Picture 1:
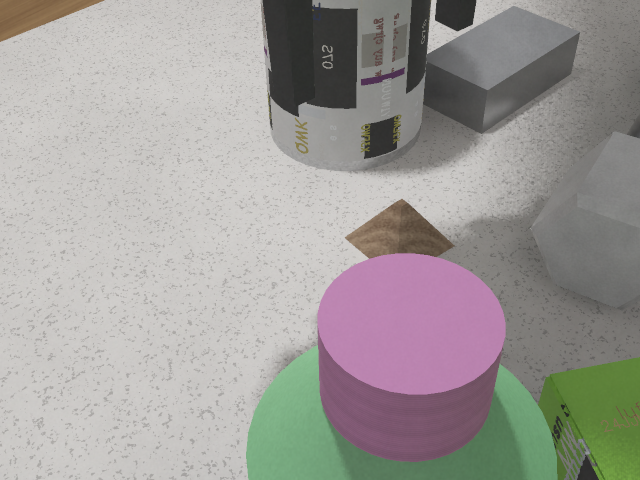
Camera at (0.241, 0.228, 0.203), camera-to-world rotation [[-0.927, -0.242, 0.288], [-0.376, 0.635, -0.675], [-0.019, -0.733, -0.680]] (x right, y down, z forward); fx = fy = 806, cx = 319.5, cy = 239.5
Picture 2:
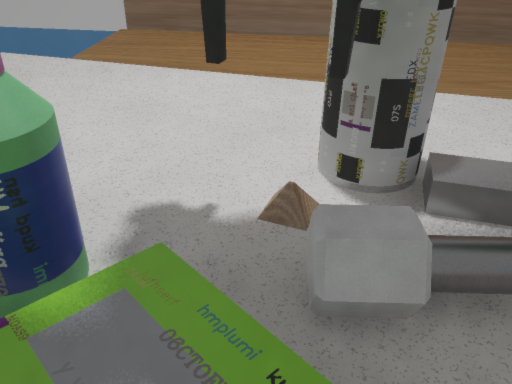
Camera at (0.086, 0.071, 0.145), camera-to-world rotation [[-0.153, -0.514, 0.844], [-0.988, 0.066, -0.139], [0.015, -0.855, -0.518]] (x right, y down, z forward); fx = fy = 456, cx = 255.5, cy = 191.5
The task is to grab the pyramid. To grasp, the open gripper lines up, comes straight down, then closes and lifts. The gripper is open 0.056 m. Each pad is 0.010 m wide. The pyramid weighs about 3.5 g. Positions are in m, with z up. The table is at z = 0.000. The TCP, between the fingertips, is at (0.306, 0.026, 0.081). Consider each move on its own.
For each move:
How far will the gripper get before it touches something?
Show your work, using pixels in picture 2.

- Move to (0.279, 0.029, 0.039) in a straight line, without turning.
Path of the gripper's tip: (275, 67) to (276, 170)
Height above the table: 0.081 m to 0.039 m
Nothing is in the way.
Answer: All the way

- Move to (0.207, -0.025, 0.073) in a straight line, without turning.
Path of the gripper's tip: (275, 67) to (481, 172)
Height above the table: 0.081 m to 0.073 m
Nothing is in the way.
Answer: All the way

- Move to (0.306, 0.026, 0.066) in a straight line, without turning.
Path of the gripper's tip: (275, 67) to (274, 97)
Height above the table: 0.081 m to 0.066 m
Nothing is in the way.
Answer: All the way
